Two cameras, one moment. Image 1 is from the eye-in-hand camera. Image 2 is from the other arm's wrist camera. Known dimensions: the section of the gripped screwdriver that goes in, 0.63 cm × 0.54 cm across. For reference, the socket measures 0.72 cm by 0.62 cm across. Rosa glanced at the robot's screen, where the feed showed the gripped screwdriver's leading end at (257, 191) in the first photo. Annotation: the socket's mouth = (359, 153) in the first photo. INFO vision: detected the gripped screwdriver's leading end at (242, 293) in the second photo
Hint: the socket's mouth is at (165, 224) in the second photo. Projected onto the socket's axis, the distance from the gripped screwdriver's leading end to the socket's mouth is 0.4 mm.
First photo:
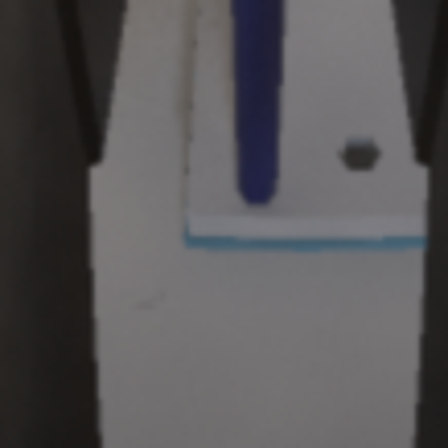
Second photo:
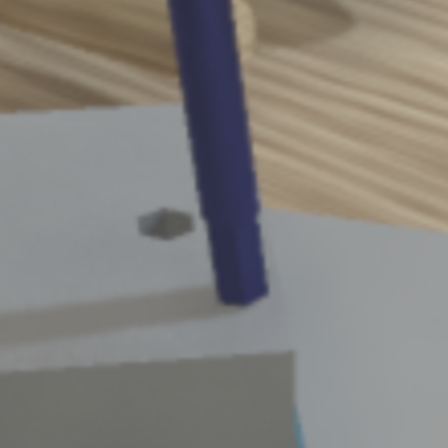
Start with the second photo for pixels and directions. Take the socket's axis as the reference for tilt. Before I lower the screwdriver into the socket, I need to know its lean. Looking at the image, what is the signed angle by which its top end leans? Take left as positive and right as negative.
5°
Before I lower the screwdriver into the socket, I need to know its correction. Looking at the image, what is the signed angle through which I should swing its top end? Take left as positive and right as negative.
-5°
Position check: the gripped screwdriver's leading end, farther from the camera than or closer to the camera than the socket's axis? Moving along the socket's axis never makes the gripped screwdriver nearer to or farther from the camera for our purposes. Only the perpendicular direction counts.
Closer
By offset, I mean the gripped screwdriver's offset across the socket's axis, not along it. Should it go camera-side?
No.
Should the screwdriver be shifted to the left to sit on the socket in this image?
Yes
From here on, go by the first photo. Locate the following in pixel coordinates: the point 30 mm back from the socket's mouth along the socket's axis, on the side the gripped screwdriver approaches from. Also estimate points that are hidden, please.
(376, 82)
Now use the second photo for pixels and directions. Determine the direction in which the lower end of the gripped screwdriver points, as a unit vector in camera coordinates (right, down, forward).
[0.07, 0.75, 0.66]
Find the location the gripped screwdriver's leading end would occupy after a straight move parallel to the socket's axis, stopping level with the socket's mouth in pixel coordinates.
(242, 296)
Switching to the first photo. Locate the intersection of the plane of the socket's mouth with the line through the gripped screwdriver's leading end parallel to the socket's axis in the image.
(257, 192)
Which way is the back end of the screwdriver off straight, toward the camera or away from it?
Away from the camera, by 5°.
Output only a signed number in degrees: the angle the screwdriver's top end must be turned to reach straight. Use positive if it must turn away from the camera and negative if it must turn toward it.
-5
